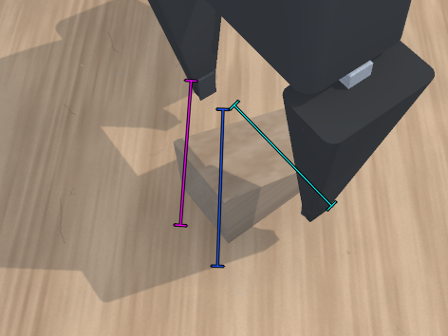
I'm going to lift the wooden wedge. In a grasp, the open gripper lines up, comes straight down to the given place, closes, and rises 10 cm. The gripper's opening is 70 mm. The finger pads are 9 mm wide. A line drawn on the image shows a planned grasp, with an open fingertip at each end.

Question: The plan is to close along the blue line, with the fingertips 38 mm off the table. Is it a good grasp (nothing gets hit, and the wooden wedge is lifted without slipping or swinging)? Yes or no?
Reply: No
